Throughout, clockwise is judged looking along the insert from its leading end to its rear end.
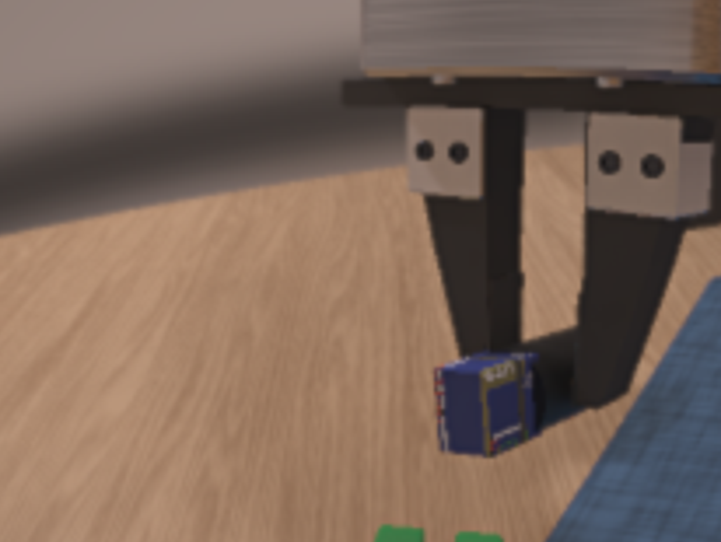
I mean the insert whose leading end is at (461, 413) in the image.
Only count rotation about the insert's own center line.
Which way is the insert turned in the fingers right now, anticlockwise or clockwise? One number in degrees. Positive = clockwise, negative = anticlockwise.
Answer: -7.3
